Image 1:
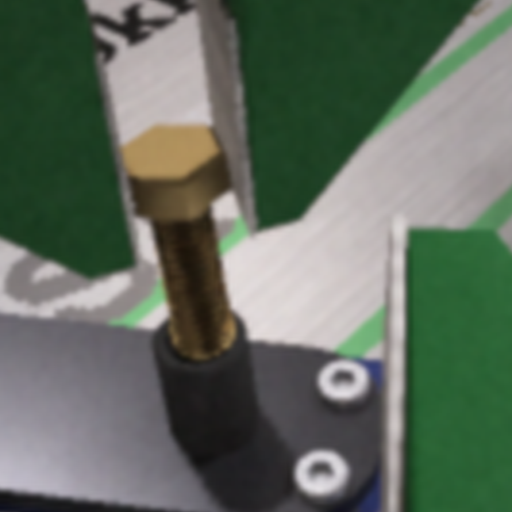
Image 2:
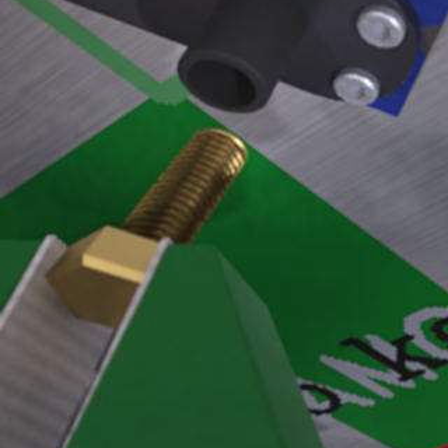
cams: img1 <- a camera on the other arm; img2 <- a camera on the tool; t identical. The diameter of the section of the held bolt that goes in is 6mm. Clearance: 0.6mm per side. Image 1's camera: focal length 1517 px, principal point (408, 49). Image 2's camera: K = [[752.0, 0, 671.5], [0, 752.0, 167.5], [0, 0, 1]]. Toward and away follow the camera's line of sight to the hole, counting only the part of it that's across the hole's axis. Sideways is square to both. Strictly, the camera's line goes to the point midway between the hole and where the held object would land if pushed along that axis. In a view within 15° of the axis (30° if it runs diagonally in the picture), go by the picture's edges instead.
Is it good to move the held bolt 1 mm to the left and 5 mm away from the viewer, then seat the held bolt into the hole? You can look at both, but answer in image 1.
Not yet. Swing the held bolt's tail end 8.4° toward the viewer, pivoting on its tip. Then make that move, and guide it straight in.
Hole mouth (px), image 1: (199, 336)
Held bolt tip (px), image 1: (205, 337)
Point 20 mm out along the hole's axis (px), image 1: (174, 197)
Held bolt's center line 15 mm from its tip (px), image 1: (181, 215)
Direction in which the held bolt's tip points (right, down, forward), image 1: [0.07, 0.85, 0.52]
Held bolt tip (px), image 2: (220, 147)
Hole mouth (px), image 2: (222, 84)
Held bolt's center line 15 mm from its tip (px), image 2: (151, 242)
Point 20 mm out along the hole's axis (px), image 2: (138, 224)
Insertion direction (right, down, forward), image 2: [0.00, -0.74, 0.67]
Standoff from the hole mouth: 5 mm
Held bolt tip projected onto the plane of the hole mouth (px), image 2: (238, 115)
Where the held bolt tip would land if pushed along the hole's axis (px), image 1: (211, 372)

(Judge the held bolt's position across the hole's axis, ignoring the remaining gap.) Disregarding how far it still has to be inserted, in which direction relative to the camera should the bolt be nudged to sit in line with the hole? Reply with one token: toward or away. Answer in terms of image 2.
toward

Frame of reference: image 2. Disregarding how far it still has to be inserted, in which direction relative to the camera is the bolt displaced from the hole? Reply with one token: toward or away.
away
